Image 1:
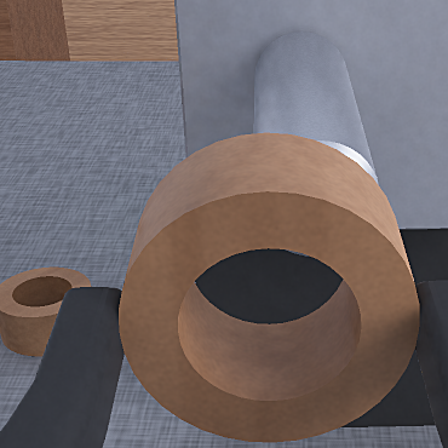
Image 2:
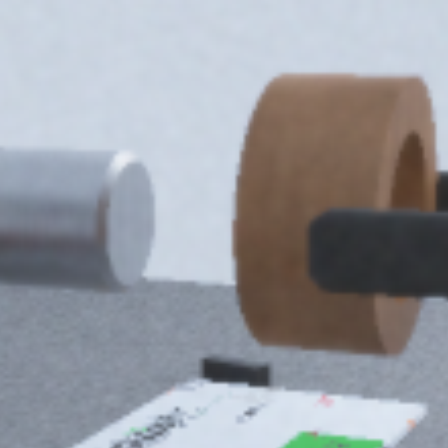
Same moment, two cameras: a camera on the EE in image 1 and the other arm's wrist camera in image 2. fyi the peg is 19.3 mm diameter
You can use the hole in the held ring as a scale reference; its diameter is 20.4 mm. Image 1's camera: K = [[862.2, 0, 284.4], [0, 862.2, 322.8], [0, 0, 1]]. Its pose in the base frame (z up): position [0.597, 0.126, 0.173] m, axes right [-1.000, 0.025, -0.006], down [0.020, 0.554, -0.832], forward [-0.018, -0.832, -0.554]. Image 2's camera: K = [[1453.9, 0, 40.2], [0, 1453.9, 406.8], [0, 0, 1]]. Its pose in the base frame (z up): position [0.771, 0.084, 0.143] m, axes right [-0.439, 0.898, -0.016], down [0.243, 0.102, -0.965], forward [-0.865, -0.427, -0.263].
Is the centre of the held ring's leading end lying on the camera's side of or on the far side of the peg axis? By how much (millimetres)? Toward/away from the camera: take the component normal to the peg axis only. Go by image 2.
camera's side, 7.9 mm

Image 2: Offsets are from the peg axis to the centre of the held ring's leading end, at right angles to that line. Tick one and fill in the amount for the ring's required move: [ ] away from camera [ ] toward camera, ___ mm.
Away from camera, 7.9 mm

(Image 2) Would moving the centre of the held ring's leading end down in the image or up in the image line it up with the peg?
down

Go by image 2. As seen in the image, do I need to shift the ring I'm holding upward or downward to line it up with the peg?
downward

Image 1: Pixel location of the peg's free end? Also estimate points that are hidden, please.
(317, 204)

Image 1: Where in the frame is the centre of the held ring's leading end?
(268, 257)

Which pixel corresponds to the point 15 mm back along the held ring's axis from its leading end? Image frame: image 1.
(269, 323)

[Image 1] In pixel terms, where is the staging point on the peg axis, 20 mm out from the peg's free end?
(325, 271)

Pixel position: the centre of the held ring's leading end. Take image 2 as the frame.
(275, 211)

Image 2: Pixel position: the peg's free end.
(132, 223)

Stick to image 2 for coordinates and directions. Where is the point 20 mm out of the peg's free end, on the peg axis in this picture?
(275, 230)

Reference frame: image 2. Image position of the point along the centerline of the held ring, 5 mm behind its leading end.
(315, 213)

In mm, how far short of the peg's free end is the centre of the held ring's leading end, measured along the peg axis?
22.3 mm

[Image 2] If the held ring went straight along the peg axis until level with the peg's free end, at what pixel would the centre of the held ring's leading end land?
(110, 204)

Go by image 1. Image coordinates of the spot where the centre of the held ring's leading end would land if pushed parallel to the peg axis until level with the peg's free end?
(267, 183)

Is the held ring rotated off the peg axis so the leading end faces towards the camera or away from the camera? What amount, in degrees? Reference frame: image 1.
0 degrees

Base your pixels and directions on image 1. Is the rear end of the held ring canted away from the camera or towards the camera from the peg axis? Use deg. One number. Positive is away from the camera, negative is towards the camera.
0
